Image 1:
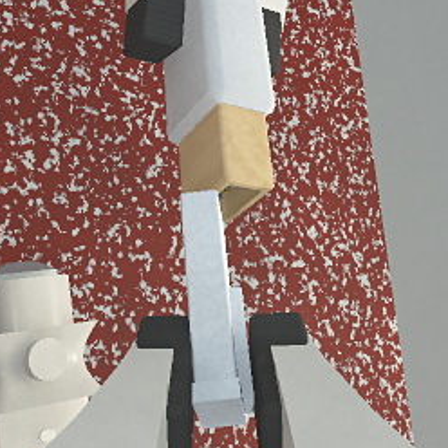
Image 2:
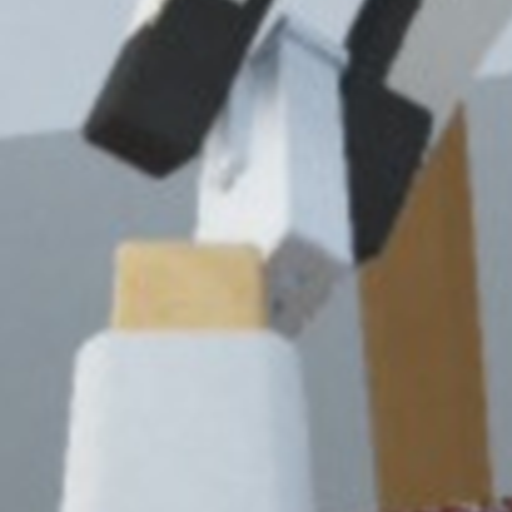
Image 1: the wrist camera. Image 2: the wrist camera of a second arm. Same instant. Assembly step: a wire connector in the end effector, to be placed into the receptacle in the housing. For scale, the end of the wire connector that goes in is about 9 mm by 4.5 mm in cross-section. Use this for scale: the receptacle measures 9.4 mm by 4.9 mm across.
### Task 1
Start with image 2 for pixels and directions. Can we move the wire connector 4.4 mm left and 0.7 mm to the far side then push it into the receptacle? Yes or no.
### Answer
No. Tilt the wire connector's back end 4° to the far side, pivoting on its leading end. Twist it 34° clockwise, as seen from its back end. Then make that move, and push it straight in.

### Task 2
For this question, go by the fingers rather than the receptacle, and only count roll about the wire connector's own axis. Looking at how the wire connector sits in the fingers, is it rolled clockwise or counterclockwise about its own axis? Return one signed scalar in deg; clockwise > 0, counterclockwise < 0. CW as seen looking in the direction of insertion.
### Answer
-4

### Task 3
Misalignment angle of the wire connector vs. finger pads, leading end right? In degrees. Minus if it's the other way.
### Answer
4

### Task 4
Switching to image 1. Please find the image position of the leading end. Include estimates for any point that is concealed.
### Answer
(202, 208)

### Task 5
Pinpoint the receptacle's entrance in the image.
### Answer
(227, 203)

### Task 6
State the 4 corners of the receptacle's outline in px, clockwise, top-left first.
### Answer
(194, 215), (229, 184), (262, 190), (226, 220)

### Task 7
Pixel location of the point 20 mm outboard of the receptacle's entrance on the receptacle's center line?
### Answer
(242, 358)

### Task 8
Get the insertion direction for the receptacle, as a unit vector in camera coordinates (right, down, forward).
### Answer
[-0.06, -0.87, 0.50]

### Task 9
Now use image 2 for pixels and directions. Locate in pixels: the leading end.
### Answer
(271, 306)

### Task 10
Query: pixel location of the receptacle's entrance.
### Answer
(188, 339)

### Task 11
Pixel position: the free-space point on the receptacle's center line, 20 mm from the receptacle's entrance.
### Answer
(188, 178)

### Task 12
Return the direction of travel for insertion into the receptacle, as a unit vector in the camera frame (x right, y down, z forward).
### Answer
[0.00, 0.43, -0.90]

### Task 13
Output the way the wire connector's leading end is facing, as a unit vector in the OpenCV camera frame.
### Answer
[-0.03, 0.50, -0.87]

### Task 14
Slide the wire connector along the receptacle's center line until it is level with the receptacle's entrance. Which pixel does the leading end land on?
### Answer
(272, 323)

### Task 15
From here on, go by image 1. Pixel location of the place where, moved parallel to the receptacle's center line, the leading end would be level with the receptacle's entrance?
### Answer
(201, 195)

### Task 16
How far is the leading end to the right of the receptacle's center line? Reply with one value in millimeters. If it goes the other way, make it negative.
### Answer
-3.3
